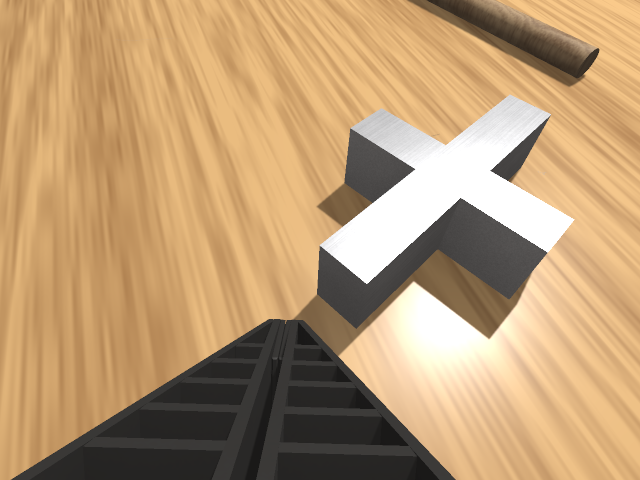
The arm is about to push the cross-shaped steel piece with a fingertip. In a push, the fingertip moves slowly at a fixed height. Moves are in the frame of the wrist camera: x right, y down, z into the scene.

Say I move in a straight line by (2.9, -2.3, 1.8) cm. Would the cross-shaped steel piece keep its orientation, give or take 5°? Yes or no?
Yes

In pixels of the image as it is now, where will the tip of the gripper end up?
(372, 264)

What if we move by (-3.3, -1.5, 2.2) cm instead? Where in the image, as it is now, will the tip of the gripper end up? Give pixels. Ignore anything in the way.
(200, 284)
